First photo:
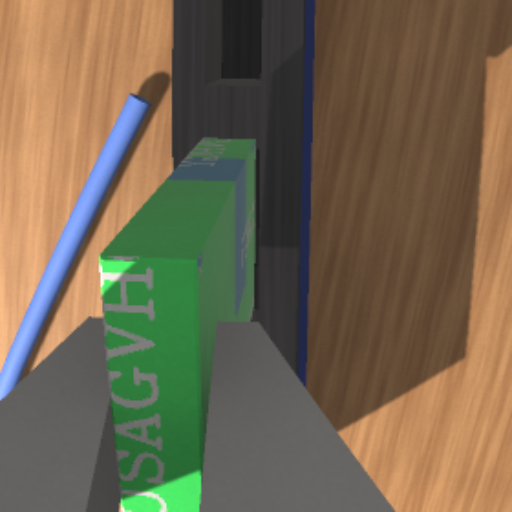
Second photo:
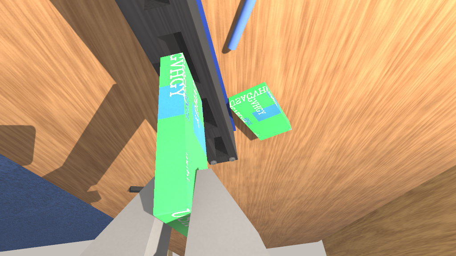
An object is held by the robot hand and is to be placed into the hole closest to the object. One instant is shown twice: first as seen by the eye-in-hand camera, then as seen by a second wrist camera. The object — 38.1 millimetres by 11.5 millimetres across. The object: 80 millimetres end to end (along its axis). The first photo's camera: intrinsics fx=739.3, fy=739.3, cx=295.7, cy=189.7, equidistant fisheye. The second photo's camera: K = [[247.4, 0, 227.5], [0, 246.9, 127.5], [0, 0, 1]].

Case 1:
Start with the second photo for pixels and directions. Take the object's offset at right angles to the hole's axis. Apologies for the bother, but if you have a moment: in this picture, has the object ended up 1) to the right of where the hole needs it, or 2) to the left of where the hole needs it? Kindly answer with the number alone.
1

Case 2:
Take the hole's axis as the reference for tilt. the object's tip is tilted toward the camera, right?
no

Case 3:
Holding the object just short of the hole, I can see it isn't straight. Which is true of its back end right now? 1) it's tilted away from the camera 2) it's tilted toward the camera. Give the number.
2

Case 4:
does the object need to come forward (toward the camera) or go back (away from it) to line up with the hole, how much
forward, 4 mm
